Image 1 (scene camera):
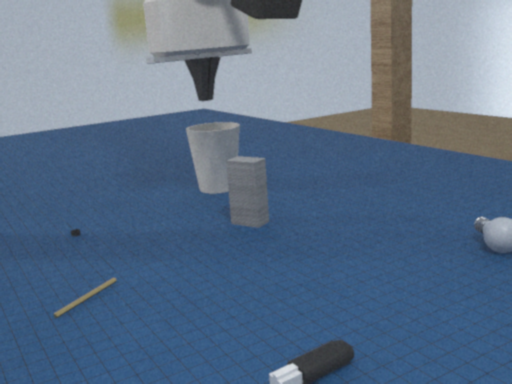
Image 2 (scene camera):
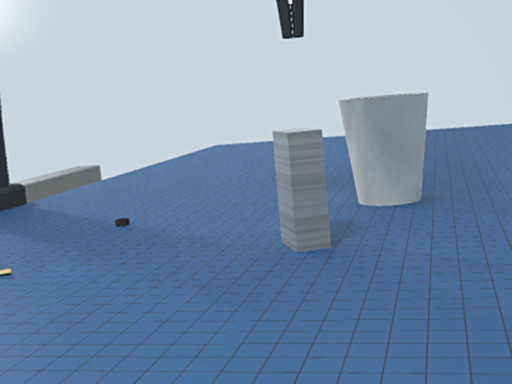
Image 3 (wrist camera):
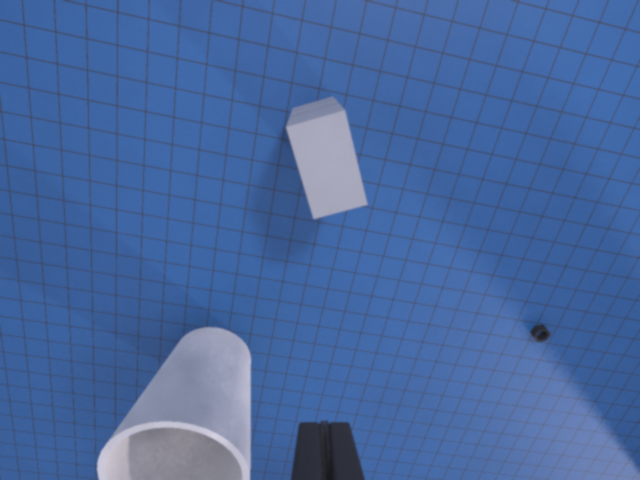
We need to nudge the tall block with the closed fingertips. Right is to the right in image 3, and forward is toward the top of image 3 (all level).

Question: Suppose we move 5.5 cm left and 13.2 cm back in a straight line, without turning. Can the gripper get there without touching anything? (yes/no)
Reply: yes
